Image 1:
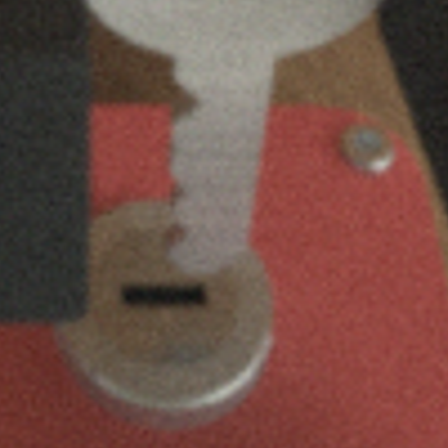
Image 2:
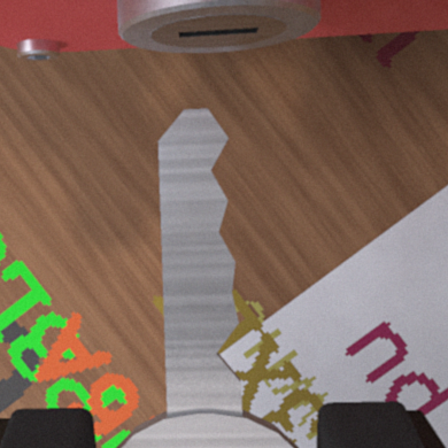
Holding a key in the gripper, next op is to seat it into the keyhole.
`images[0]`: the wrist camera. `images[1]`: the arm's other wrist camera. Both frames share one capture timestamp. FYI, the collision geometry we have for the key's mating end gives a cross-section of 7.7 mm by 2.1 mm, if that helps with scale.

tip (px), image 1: (198, 262)
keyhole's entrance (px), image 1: (164, 295)
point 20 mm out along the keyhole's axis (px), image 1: (176, 168)
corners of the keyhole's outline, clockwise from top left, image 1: (120, 283), (206, 283), (208, 308), (121, 308)
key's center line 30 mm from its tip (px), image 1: (223, 49)
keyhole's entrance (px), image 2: (218, 32)
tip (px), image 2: (195, 110)
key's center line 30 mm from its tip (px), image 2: (204, 403)
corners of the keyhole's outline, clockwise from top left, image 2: (178, 31), (258, 26), (256, 32), (179, 37)
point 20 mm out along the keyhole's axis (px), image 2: (224, 229)
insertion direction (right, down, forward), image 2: [-0.04, -1.00, -0.08]
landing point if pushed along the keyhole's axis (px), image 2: (193, 30)
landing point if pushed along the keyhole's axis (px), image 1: (192, 310)
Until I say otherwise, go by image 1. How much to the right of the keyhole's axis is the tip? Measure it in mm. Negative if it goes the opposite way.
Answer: +2.7
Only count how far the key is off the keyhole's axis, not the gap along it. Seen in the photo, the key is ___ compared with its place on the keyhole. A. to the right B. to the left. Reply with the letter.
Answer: A
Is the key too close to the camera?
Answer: Yes.
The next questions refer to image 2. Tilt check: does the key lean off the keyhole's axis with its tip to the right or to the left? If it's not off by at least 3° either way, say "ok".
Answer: ok
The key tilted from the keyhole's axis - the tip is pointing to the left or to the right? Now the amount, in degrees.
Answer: right, 0.3°
